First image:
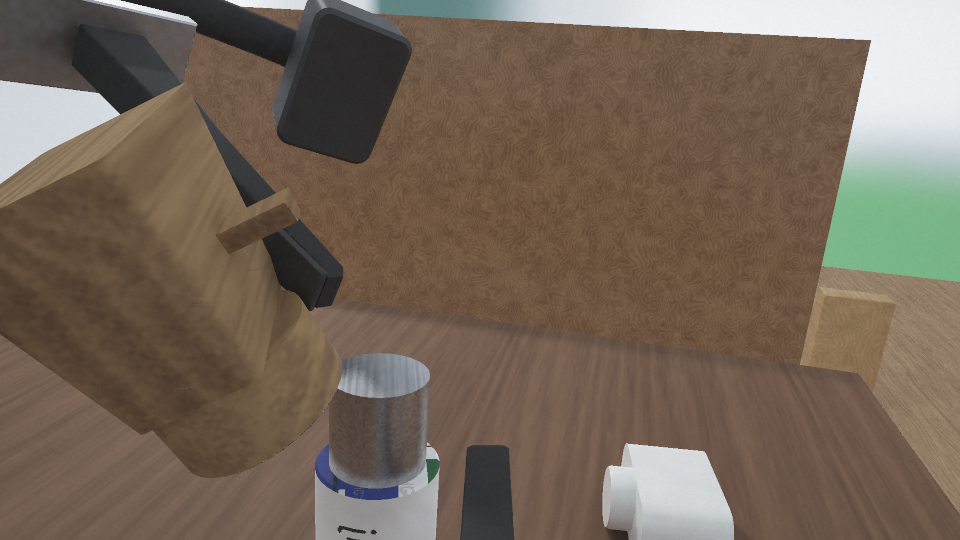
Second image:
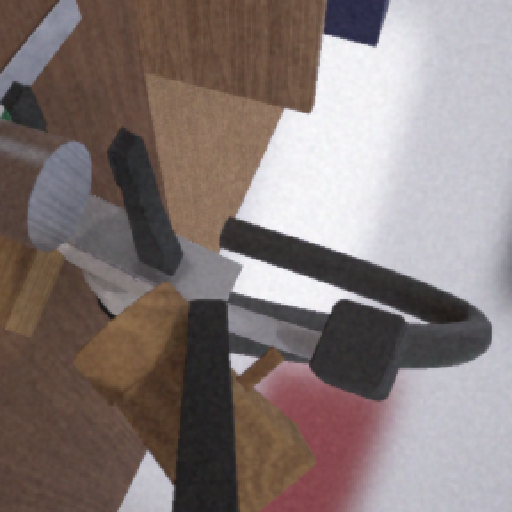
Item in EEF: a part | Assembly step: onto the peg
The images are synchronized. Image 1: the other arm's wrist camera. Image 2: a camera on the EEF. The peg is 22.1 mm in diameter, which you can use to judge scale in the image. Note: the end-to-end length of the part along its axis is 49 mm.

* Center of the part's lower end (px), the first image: (264, 407)
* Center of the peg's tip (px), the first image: (380, 374)
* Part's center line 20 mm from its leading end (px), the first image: (194, 317)
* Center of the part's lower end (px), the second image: (121, 322)
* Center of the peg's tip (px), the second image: (62, 197)
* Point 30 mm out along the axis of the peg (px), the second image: (207, 246)
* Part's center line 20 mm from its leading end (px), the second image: (178, 387)
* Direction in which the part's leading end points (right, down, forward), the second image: [-0.66, -0.72, 0.19]
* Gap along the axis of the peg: 9 mm
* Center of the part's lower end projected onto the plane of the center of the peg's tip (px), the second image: (86, 308)
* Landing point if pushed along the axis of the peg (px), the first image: (266, 455)
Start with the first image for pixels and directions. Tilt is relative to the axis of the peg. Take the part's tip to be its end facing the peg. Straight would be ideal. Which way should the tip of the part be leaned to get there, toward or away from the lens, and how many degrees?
Toward the lens, 8°
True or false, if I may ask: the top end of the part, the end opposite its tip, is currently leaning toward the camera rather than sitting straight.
True
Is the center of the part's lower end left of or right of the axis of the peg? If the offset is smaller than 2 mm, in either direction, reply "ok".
Left
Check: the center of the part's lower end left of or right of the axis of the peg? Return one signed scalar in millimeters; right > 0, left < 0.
-22
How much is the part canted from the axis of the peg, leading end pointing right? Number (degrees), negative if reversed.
29
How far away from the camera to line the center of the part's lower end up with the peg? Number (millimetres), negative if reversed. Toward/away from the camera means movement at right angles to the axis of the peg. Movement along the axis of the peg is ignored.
30
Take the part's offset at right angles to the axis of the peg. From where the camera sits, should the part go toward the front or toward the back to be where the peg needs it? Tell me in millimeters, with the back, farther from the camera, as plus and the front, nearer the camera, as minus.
+30 mm
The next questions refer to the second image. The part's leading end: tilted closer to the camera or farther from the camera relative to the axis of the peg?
Closer
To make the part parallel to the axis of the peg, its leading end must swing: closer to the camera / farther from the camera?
Farther
